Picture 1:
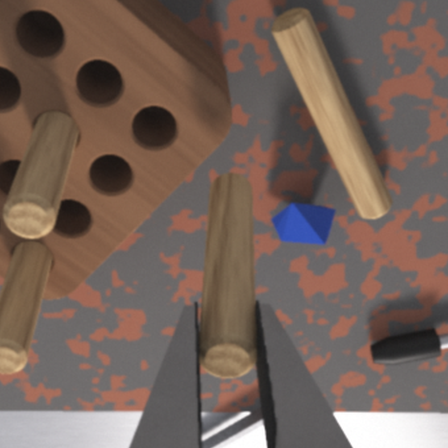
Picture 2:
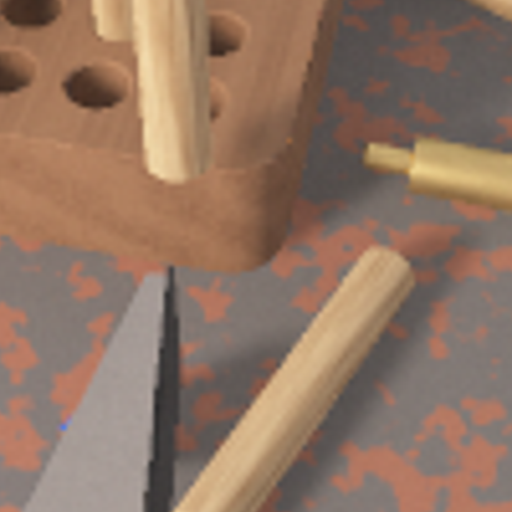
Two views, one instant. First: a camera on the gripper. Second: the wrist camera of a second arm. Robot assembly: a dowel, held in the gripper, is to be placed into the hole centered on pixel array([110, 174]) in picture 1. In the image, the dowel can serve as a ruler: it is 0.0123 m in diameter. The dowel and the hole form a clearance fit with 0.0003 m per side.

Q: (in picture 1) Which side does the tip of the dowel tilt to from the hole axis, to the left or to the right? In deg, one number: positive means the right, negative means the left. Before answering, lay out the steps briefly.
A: Tip at (231, 189)
50 mm back along its center line: (228, 290)
If it were straight, that would be at (243, 291)
The difference has a component of 14.3 px to the left
At about 4.28 px/mm, that's 14.3 / 4.28 = 3.3 mm
Its back end leans asin(3.3 / 50) = 4° that way, so its tip points to the right
Answer: 4

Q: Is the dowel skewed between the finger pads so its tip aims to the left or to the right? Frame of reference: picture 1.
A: right
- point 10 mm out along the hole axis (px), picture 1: (107, 190)
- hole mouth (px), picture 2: (97, 83)
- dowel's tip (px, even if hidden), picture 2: (179, 164)
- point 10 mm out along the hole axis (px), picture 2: (94, 47)
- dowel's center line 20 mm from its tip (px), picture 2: (174, 82)
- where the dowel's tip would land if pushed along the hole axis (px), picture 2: (180, 197)
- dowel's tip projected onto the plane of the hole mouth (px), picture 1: (229, 174)

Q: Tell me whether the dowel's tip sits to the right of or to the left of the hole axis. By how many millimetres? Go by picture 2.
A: right, 15.0 mm
